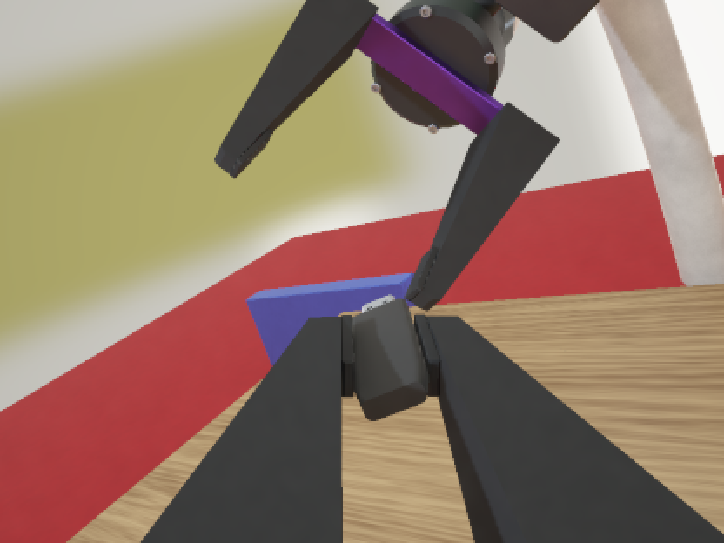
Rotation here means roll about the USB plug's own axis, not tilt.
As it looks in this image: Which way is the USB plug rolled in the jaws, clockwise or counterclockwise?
Counterclockwise
